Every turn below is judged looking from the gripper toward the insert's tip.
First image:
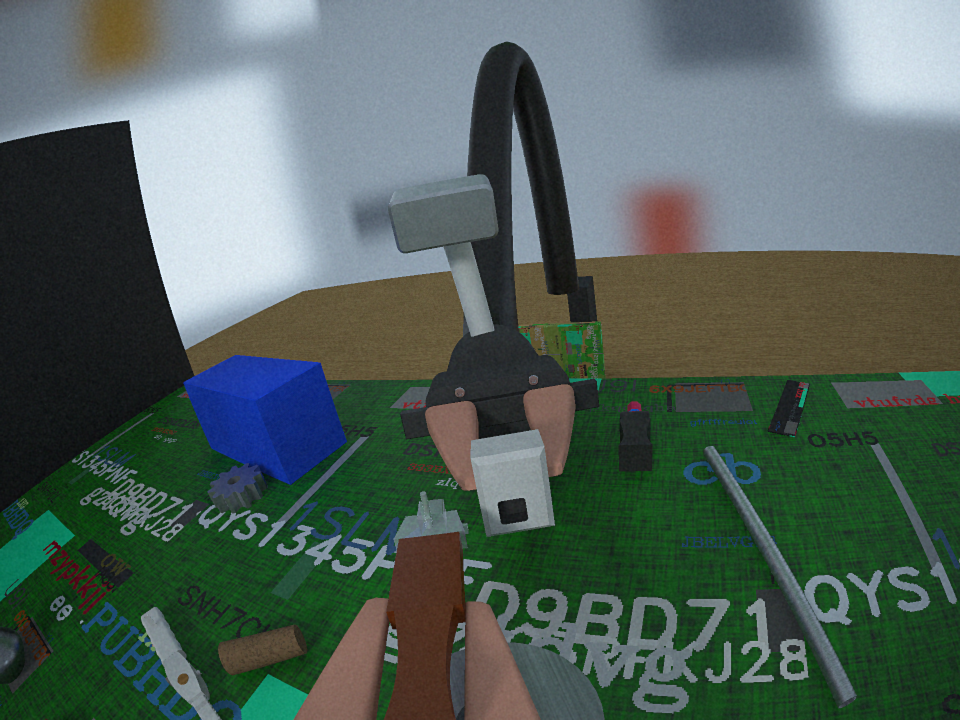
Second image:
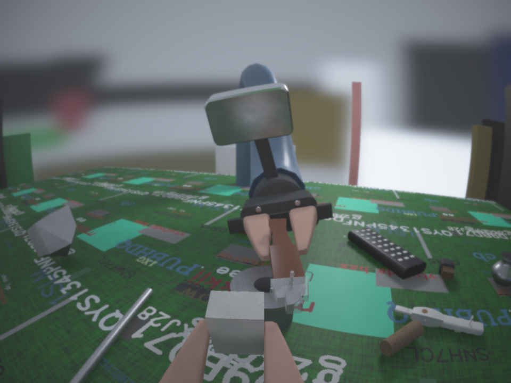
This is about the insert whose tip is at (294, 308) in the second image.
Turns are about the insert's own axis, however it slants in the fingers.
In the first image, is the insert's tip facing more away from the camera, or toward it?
away
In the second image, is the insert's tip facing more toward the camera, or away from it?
toward
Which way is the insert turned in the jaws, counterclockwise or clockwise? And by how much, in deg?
counterclockwise, 9 deg
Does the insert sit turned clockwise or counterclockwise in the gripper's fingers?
counterclockwise
